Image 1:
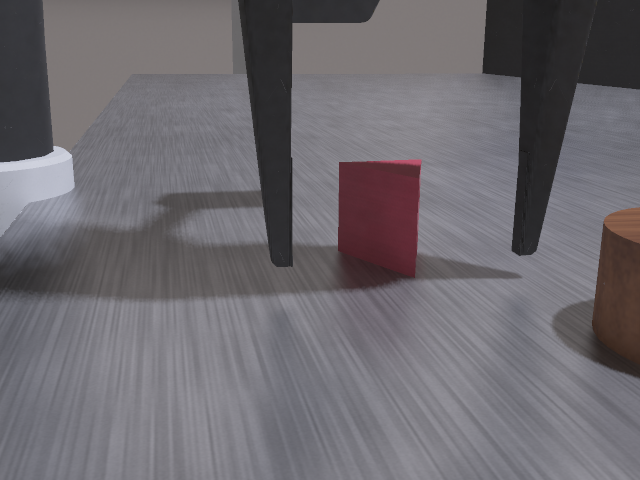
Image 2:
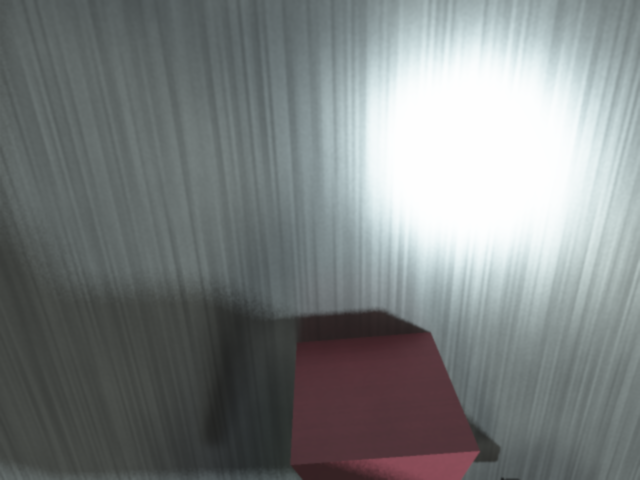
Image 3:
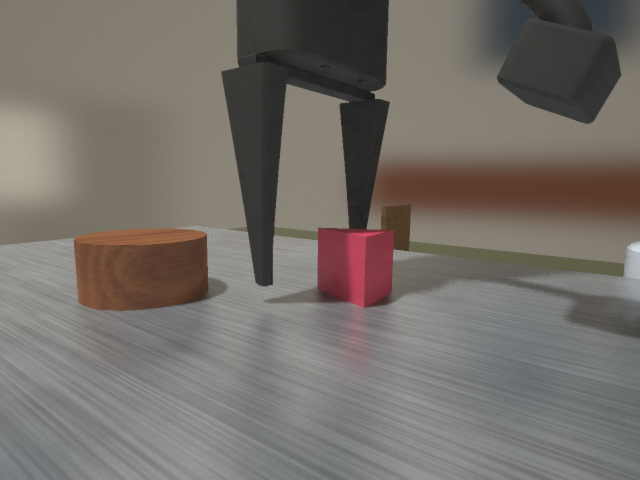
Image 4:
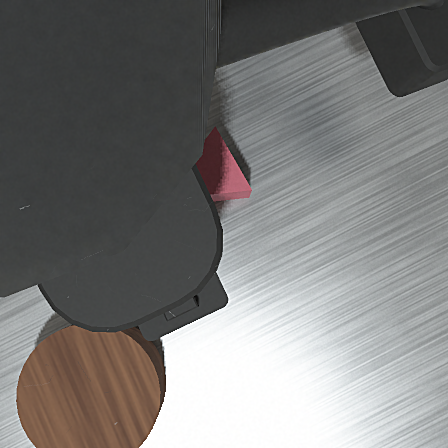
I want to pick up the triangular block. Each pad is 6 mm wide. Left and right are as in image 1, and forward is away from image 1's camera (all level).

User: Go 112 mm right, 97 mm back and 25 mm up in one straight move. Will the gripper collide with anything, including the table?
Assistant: Yes
